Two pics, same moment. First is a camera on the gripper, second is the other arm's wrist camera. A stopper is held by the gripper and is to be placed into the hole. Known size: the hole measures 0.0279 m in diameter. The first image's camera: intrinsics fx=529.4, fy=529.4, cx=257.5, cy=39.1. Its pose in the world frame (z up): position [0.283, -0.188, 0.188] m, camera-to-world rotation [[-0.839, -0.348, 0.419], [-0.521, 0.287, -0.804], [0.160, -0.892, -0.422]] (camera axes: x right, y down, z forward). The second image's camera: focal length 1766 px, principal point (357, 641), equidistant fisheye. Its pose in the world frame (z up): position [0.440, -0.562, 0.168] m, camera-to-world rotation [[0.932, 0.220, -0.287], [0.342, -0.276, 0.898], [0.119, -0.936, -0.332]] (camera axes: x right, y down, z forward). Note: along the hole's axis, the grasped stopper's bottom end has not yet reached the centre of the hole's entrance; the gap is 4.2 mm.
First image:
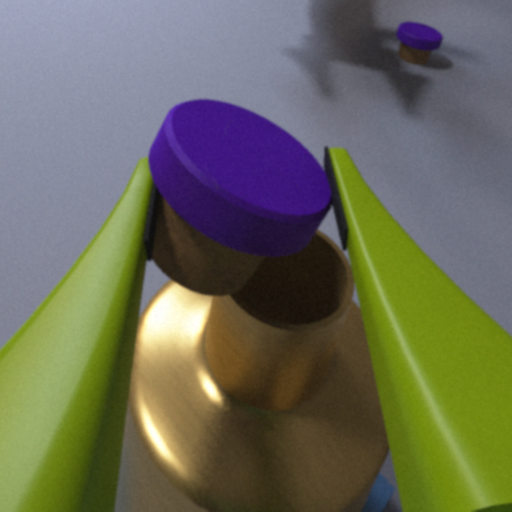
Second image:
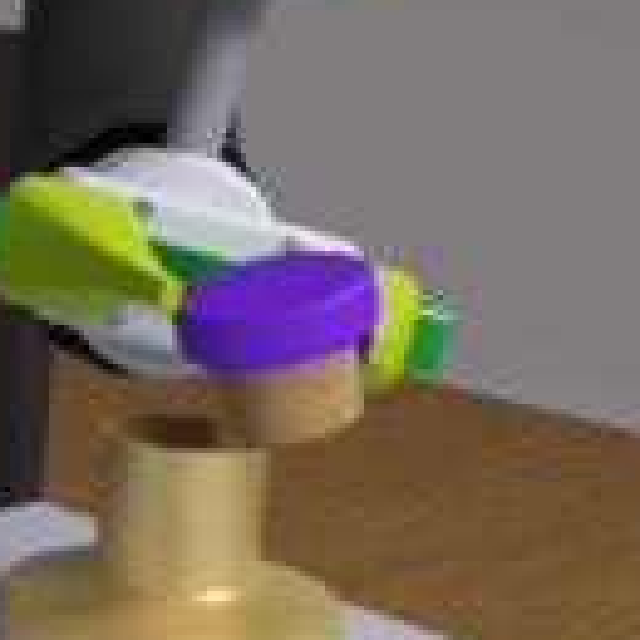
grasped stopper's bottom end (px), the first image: (198, 247)
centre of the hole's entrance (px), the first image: (287, 267)
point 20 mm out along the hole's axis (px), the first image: (304, 199)
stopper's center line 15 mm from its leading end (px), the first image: (228, 194)
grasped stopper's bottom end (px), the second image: (296, 415)
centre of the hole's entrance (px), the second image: (186, 432)
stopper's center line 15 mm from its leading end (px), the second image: (282, 341)
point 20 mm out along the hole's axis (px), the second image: (197, 325)
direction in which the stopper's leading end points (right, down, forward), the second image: [0.16, 0.86, 0.49]
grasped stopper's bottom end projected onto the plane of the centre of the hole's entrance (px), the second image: (294, 437)
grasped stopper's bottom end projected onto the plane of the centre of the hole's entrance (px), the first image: (196, 261)

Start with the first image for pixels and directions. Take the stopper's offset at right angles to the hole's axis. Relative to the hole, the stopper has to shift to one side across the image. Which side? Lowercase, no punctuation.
right

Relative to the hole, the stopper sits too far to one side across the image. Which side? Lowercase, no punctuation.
left

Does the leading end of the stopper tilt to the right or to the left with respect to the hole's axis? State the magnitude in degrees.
17° left

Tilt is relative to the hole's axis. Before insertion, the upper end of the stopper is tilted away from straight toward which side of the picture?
Right

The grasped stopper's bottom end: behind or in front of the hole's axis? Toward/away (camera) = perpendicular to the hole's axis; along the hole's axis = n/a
in front

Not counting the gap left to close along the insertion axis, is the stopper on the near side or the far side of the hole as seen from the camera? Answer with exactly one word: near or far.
near

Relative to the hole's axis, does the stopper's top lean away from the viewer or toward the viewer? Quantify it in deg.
9° away

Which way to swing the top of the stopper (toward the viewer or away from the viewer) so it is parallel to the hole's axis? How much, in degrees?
9° toward

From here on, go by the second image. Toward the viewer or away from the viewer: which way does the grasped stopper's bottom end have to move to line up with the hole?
toward

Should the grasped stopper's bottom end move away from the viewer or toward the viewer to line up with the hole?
toward

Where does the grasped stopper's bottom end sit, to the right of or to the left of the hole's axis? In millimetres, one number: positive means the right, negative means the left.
19.9

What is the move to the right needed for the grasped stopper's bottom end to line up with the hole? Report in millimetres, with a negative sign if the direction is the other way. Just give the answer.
-19.9
